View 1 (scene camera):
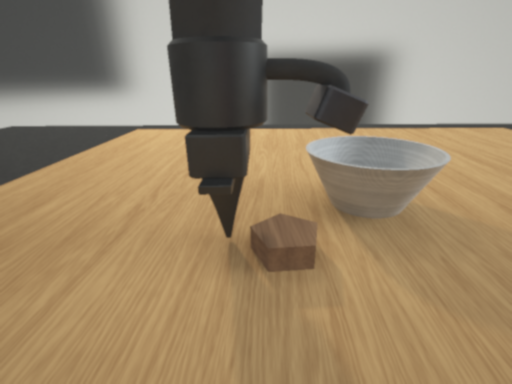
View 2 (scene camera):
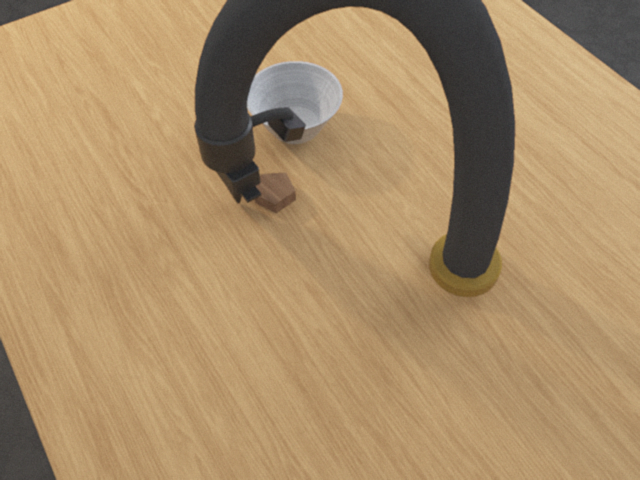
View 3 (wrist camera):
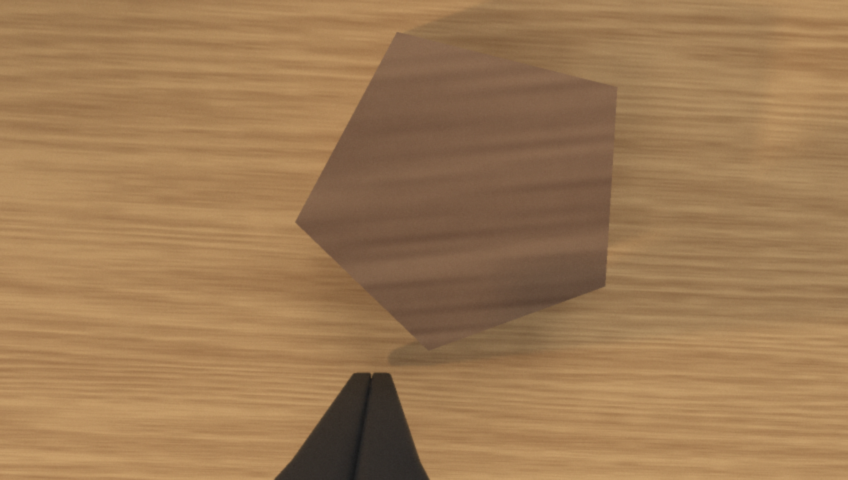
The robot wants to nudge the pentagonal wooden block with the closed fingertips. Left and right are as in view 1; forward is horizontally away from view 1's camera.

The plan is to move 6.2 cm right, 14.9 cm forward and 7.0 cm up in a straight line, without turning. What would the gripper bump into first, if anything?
Nothing
